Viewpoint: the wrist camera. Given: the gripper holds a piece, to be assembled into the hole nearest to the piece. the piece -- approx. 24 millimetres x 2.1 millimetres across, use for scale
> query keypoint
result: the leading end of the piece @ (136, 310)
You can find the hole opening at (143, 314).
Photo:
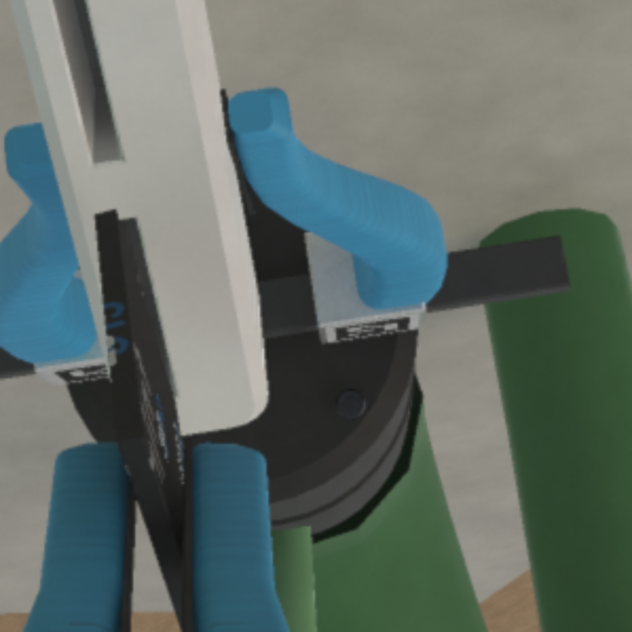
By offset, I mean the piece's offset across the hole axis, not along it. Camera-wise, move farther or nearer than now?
Farther

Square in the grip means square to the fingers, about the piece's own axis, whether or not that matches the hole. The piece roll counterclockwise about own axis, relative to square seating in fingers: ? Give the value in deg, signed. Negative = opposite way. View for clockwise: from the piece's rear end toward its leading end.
15

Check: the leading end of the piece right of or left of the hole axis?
left

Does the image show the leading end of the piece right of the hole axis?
no

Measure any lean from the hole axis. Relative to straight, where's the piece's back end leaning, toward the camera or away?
It's leaning toward the camera.

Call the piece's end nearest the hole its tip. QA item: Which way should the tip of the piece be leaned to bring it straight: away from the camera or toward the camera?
The tip should be leaned 6° toward the camera.

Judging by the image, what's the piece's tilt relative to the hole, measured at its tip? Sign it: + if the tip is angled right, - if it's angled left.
-4°

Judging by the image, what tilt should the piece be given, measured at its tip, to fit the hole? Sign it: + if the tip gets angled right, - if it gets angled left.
4°

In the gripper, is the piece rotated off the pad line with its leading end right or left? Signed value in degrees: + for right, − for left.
-6

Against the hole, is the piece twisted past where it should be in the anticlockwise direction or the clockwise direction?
anticlockwise

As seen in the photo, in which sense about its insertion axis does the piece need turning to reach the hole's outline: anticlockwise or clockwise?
clockwise
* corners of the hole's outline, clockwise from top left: (107, 223), (135, 219), (177, 398), (151, 402)
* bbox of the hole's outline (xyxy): [107, 219, 177, 402]
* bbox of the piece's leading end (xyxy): [93, 207, 175, 405]
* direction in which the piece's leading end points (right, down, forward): [-0.19, -0.47, 0.86]
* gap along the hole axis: 5 mm
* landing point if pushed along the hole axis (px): (136, 273)
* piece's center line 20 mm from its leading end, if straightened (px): (137, 467)
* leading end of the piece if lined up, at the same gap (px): (144, 351)
